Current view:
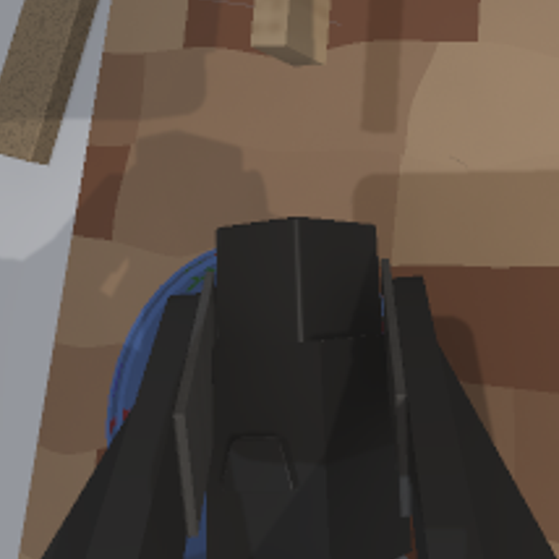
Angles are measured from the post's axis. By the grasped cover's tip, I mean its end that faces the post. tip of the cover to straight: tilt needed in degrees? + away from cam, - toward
-4°

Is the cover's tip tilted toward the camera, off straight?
No.

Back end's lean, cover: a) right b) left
a

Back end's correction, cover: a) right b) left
b

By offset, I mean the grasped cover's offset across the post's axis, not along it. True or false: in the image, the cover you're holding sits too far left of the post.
False

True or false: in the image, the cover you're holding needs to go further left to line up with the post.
True

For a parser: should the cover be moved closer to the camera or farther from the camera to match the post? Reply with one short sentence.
It should be moved farther from the camera.

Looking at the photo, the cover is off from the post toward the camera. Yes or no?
Yes

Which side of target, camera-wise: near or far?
Near.
